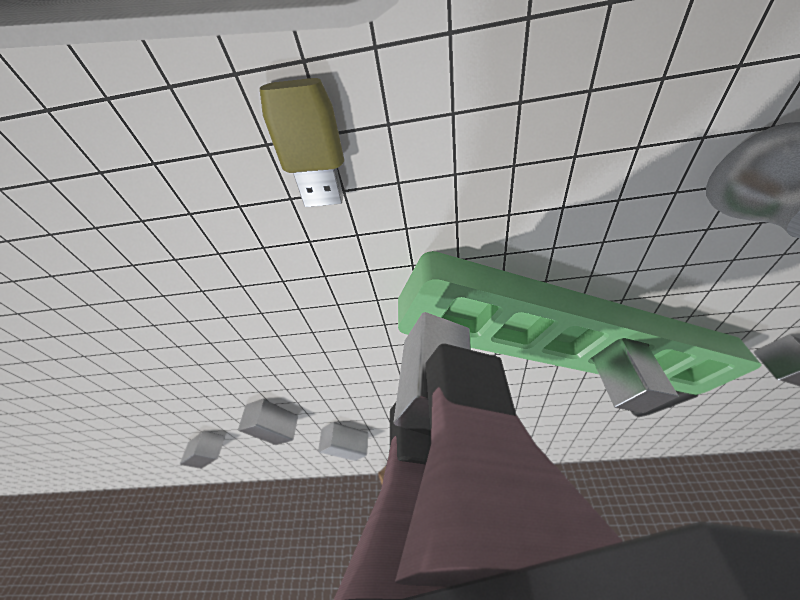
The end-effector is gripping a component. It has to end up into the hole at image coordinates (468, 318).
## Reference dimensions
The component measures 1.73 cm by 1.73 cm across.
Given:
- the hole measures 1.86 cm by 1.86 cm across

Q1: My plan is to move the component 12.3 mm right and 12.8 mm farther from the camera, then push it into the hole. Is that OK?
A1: Not yet. Swing the component's rear end 6 degrees right and 8 degrees farther from the camera, pivoting on its tip. Then make that move, and guide it straight in.
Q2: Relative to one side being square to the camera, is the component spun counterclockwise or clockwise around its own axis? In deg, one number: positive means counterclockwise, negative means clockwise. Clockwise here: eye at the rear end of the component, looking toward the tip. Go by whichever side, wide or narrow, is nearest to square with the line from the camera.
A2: -24
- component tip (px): [436, 335]
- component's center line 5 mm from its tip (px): [435, 346]
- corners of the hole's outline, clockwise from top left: [457, 298], [501, 309], [476, 336], [436, 327]
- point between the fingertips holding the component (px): [440, 386]
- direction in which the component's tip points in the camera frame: [0.11, -0.65, 0.75]
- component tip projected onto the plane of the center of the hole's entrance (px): [432, 302]
